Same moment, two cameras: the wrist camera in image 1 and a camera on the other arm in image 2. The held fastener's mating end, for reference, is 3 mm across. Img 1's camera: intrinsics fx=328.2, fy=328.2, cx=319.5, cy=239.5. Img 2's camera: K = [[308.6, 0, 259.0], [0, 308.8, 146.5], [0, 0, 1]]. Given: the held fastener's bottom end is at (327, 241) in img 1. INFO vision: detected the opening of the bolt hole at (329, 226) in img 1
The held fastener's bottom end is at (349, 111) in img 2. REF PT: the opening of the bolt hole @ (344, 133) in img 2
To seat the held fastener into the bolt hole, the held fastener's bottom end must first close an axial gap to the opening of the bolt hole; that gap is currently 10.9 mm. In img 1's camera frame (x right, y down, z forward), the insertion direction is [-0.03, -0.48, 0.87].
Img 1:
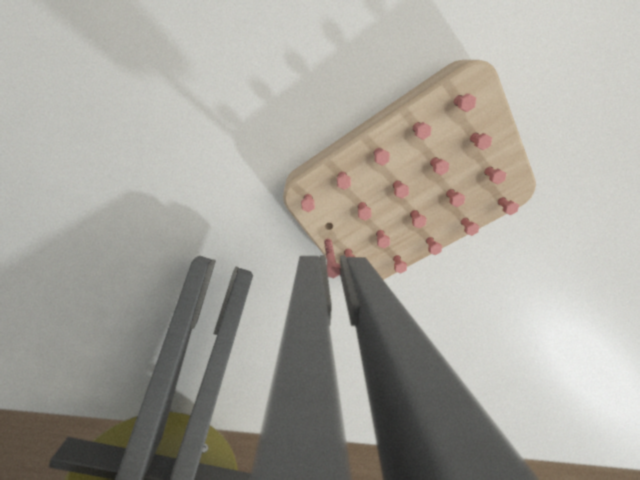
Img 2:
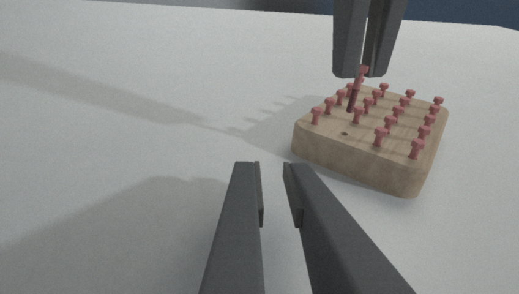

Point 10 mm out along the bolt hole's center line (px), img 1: (330, 238)
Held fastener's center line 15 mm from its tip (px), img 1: (331, 264)
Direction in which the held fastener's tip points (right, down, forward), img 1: [-0.06, -0.48, 0.87]
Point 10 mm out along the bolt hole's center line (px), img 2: (349, 112)
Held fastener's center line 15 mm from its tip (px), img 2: (359, 76)
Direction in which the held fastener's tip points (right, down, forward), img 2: [-0.11, 0.86, 0.50]
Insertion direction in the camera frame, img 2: [-0.08, 0.85, 0.52]
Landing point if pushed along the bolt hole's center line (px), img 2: (343, 134)
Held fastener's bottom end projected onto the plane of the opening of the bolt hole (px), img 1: (326, 228)
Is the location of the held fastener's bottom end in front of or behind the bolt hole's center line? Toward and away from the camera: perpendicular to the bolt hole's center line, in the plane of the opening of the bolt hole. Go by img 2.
In front
